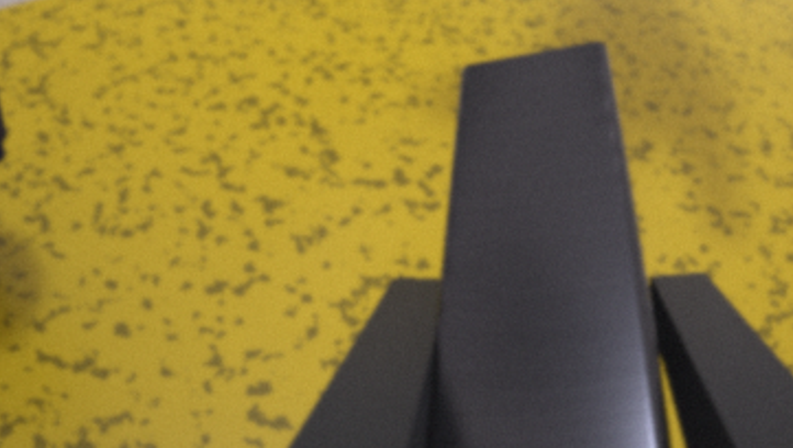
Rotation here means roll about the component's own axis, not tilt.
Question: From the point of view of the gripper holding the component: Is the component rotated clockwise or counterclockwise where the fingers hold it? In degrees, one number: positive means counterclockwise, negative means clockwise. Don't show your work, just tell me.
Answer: 13

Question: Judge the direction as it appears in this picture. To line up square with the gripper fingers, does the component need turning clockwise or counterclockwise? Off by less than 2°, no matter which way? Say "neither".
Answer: clockwise
